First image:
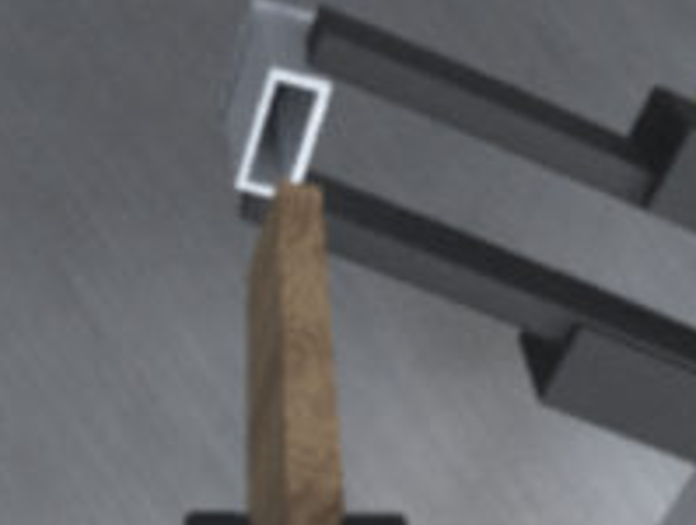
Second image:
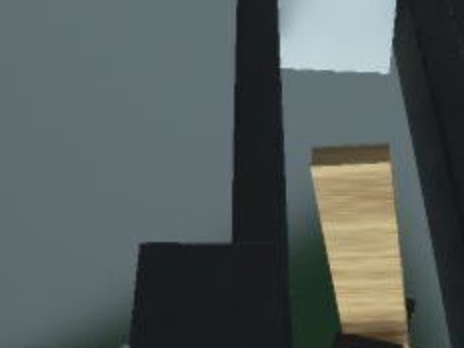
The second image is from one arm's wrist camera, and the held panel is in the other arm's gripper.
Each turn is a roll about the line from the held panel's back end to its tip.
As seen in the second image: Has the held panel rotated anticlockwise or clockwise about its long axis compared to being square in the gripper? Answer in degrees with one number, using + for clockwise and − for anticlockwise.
-12
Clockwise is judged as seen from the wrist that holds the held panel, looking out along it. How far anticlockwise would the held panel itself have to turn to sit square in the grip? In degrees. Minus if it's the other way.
12
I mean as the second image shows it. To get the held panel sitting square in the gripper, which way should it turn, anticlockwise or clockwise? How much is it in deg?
12° clockwise
